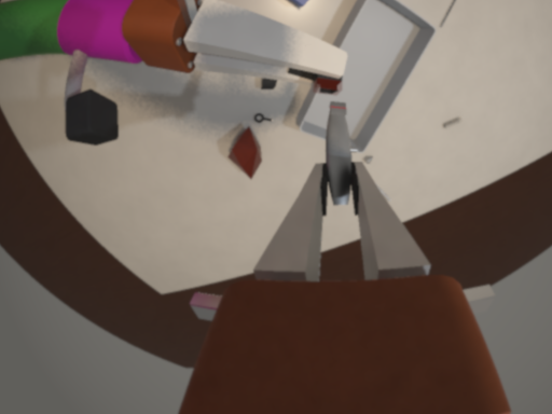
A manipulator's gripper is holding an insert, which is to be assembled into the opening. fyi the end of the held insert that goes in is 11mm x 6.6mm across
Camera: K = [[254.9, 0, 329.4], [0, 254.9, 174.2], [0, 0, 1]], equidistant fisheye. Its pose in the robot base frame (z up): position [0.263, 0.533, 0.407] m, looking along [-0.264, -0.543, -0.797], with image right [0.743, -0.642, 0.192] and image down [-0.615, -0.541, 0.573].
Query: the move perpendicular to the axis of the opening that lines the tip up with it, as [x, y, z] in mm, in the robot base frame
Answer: [-4.0, 5.2, 0.3]
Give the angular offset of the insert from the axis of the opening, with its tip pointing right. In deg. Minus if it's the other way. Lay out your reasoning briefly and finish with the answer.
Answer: Tip at (336, 103)
50 mm back along its center line: (339, 178)
If it were straight, that would be at (334, 178)
The difference has a component of 4.9 px right
At about 1.57 px/mm, that's 4.9 / 1.57 = 3.1 mm
Its rear end leans asin(3.1 / 50) = 4° that way, so its tip points left
Answer: -4
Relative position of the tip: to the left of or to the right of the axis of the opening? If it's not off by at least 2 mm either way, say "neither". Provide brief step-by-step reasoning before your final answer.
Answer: Tip at (336, 103), opening at (327, 91)
Gap along the axis ≈ 7.9 mm
Pushed straight in, it lands at (336, 92)
Its miss has a component of 9.3 px right
Scale that way ≈ 1.49 px/mm
Offset = 9.3 / 1.49 = 6.2 mm
Answer: Right
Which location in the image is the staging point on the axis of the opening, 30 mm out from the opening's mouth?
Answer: (326, 135)
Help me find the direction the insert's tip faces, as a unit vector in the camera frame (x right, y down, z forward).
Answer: [-0.04, -0.99, 0.11]
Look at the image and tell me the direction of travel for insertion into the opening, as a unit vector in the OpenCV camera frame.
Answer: [0.03, -1.00, 0.03]
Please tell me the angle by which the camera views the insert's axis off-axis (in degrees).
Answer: 68 deg
